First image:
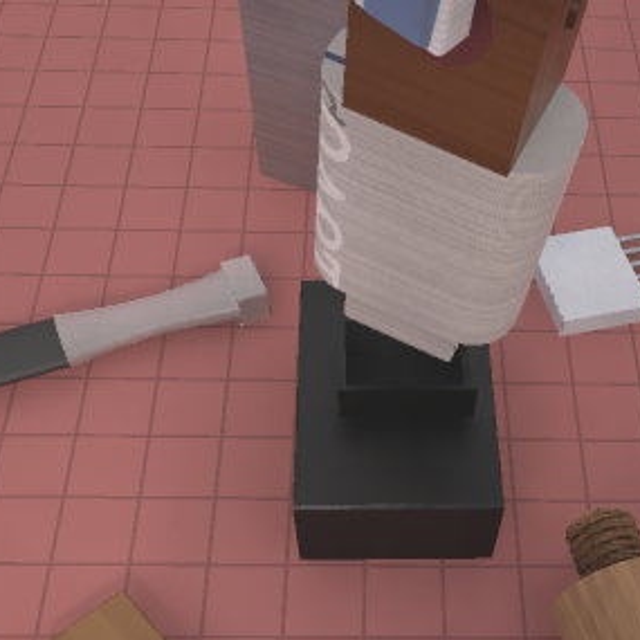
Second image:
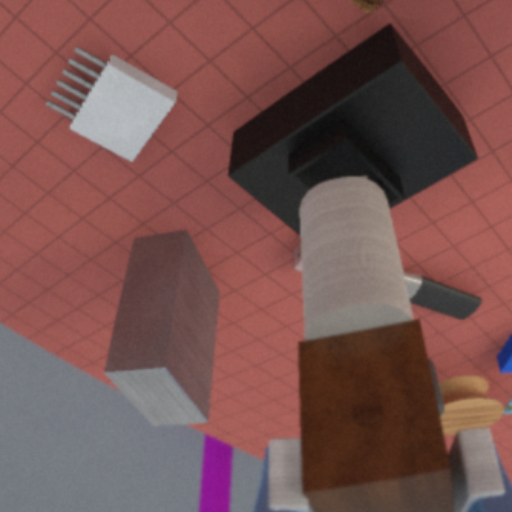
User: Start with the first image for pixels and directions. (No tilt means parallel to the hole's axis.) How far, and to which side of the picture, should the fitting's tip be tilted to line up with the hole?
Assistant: 5° to the right
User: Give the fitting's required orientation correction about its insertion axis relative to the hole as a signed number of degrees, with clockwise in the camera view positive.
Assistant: -26°
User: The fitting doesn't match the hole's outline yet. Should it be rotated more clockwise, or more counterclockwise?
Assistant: It should be rotated more counterclockwise.
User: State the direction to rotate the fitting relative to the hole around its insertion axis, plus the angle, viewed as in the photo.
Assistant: counterclockwise, 26°
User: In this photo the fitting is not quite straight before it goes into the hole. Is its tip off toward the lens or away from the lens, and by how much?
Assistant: Away from the lens, 5°
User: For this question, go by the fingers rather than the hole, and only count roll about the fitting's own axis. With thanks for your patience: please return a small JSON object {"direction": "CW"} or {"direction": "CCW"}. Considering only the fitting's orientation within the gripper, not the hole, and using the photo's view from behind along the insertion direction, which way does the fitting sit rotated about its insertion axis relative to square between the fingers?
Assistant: {"direction": "CCW"}
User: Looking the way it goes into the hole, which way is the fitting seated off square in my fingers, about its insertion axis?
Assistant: Counterclockwise
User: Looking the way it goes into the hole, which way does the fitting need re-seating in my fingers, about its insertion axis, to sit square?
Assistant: Clockwise
